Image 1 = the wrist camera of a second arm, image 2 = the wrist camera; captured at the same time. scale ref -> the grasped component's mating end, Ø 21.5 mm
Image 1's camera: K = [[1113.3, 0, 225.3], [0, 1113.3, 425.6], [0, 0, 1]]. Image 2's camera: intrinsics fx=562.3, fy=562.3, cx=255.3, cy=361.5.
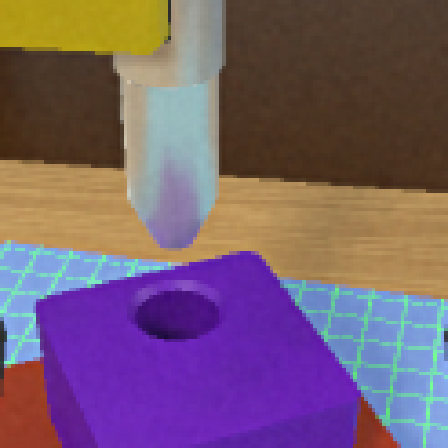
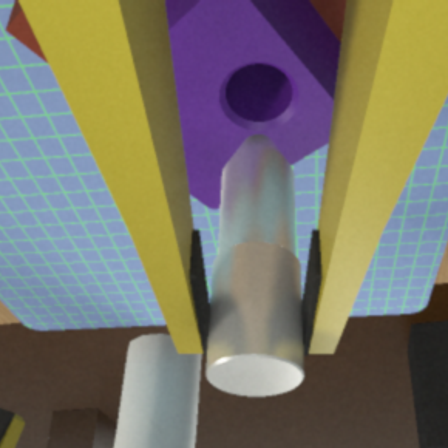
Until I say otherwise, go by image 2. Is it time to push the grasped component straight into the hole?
Yes. It's lined up and straight, so push it straight in.
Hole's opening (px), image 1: (177, 309)
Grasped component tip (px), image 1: (174, 238)
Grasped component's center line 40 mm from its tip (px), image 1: (169, 86)
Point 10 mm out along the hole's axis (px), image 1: (176, 277)
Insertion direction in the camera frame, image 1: [-0.01, 0.73, 0.68]
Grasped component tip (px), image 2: (258, 146)
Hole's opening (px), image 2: (259, 98)
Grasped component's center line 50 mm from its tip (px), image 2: (256, 282)
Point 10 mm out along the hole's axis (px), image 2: (258, 120)
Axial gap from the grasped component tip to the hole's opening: 21.6 mm
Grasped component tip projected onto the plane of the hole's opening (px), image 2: (259, 98)
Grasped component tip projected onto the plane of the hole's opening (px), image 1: (176, 309)
